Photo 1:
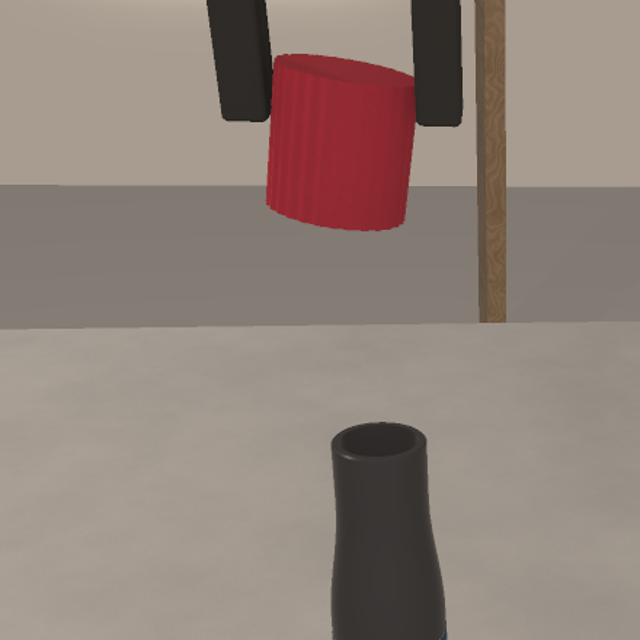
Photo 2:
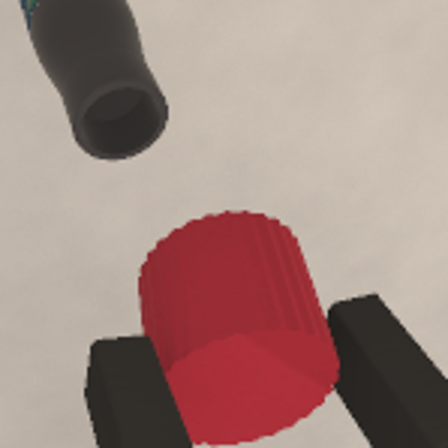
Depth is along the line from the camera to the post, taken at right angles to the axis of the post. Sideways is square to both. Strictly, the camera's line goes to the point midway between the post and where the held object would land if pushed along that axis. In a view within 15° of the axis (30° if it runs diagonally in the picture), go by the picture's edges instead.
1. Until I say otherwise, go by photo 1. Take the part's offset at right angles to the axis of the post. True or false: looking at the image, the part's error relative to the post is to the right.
False
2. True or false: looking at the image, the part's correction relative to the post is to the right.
True
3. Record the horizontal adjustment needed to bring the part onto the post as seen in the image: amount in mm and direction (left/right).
5.0 mm right
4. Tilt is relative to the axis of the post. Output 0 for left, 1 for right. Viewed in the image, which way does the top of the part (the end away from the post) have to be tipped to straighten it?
0
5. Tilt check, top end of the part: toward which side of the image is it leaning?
Right
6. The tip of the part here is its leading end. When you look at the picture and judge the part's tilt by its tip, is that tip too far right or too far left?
The tip is too far left.
